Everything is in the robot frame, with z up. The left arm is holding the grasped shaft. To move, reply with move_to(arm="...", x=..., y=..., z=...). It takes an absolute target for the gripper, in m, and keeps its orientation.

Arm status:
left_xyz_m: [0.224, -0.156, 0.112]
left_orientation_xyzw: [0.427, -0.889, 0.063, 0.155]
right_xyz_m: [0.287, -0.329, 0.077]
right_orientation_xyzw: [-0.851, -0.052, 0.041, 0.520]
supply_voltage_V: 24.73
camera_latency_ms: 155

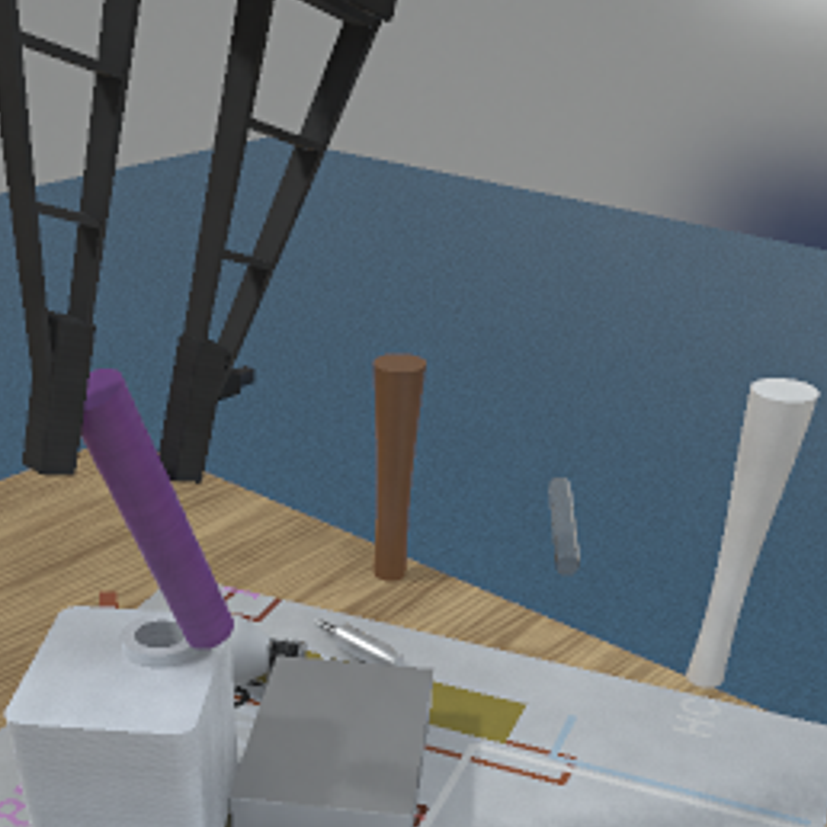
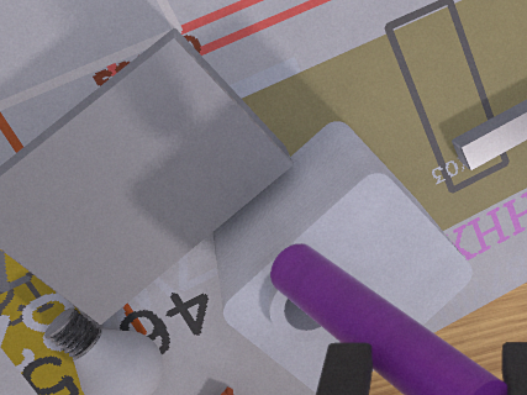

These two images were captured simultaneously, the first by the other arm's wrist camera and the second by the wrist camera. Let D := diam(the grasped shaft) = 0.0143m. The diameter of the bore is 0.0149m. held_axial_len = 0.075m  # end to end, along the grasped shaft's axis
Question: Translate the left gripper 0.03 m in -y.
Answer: move_to(arm="left", x=0.224, y=-0.186, z=0.112)

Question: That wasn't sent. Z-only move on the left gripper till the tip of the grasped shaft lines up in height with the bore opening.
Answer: move_to(arm="left", x=0.224, y=-0.156, z=0.106)
